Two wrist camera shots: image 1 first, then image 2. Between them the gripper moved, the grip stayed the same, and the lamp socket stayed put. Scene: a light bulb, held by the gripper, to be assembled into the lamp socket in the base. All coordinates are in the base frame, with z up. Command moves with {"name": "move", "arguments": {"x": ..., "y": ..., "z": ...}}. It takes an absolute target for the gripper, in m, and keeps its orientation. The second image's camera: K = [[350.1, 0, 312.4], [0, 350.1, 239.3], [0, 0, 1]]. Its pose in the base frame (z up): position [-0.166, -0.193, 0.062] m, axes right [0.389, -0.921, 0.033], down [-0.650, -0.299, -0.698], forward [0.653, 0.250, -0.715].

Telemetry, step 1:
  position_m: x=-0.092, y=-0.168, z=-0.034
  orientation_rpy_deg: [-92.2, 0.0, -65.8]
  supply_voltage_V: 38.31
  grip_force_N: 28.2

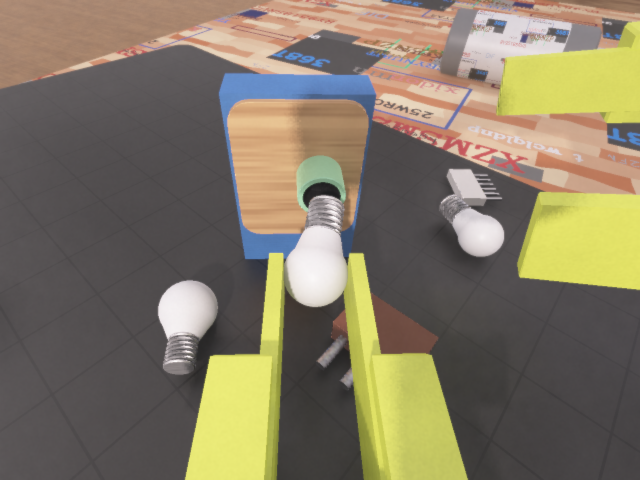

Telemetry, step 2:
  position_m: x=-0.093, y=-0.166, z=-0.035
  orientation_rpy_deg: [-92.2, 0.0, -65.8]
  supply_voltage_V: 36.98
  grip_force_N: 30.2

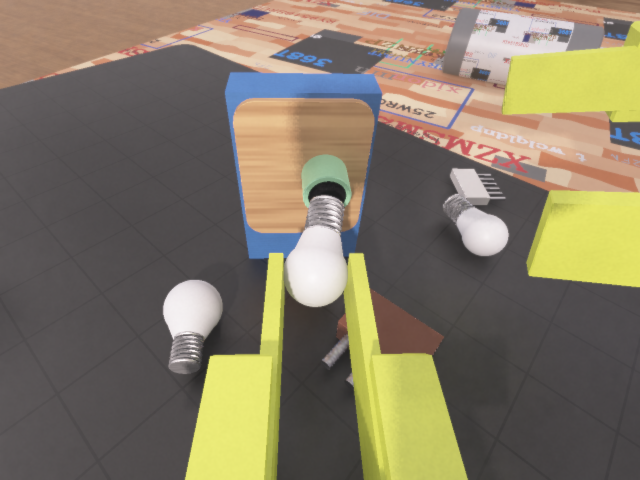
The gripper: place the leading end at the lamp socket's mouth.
{"name": "move", "arguments": {"x": -0.089, "y": -0.165, "z": -0.034}}
